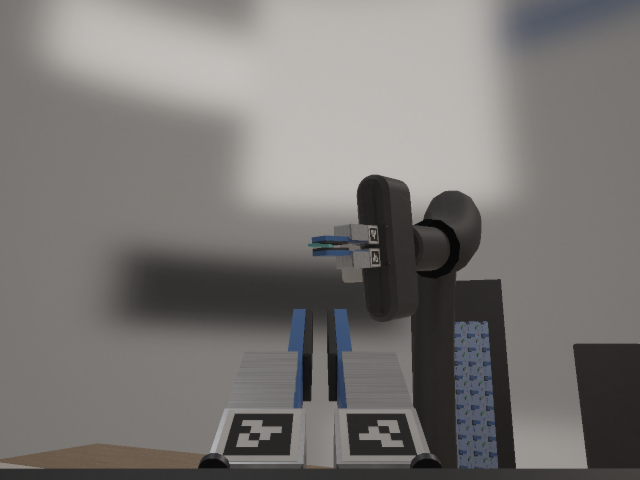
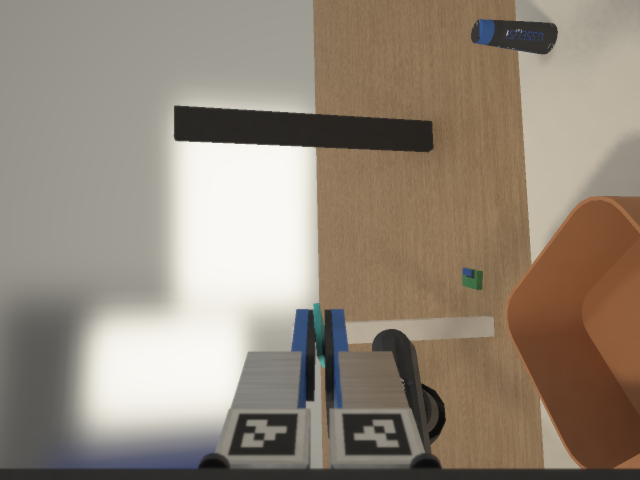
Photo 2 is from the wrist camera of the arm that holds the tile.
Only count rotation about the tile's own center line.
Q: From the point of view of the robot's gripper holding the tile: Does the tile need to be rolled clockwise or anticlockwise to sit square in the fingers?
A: Clockwise
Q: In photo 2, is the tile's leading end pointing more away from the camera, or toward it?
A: Away
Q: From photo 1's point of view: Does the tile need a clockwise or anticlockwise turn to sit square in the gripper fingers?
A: Anticlockwise
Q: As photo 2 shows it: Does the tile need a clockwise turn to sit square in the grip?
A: Yes
